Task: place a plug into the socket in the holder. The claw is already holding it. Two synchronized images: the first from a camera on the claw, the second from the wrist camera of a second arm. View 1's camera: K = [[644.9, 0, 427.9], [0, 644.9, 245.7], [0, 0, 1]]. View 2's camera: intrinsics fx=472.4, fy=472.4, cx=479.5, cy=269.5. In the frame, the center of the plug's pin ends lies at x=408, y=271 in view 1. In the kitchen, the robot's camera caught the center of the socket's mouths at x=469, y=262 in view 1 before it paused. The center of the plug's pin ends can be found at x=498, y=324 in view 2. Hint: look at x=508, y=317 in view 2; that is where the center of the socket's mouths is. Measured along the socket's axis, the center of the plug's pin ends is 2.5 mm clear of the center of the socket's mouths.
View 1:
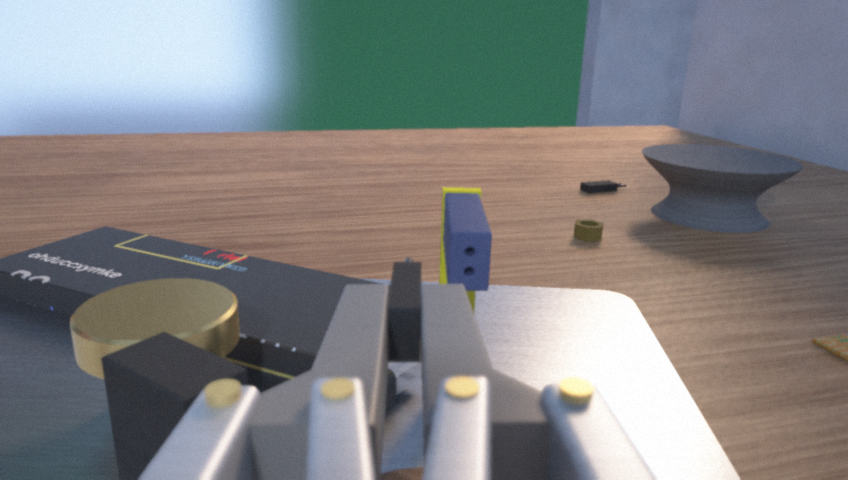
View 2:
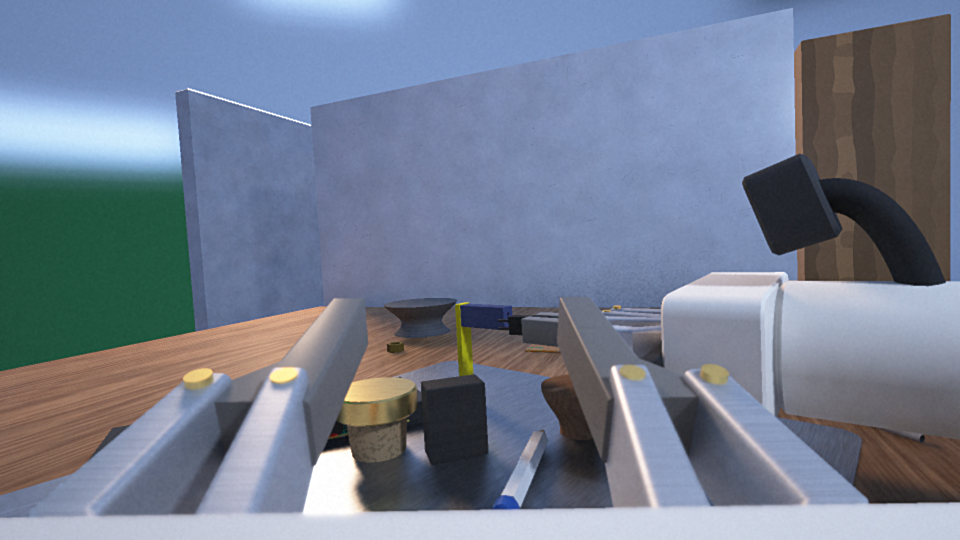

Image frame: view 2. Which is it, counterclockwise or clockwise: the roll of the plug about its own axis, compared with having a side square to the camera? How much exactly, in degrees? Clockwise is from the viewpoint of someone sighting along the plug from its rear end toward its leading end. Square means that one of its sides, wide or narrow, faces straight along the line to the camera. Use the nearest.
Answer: Unclear from this view: probably between 14° clockwise and 24° counterclockwise. I'd look again from closer, or from another side.

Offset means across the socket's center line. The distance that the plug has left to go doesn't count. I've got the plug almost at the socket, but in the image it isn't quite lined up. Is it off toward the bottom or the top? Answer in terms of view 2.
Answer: bottom

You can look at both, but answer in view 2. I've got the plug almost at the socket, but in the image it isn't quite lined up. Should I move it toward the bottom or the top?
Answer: top

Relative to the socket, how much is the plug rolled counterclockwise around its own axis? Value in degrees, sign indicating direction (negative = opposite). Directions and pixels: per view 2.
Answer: 1

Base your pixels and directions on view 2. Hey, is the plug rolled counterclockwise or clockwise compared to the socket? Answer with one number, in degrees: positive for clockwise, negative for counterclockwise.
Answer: -1

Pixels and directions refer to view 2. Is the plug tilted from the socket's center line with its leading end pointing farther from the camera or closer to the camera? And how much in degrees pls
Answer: Farther, 1°

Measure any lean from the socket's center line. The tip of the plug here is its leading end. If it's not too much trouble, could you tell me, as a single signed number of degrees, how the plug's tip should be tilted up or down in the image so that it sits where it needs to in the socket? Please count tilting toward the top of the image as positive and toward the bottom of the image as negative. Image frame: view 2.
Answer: +2°

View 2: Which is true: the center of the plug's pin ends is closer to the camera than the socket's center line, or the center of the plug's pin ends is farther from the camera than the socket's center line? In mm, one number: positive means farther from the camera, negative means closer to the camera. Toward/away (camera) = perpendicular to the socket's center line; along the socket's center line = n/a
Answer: -14

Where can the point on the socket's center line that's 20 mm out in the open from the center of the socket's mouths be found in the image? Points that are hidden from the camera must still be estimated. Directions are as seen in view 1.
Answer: x=475, y=295

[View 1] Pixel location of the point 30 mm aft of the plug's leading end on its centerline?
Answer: x=404, y=322

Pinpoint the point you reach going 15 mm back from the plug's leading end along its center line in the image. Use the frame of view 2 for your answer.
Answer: x=518, y=325

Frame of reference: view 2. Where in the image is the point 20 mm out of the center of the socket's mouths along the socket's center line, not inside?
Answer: x=534, y=319

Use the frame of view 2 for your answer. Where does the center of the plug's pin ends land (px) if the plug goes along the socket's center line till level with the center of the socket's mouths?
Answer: x=495, y=324

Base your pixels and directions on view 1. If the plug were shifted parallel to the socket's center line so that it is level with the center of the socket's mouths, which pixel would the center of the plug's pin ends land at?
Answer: x=409, y=267
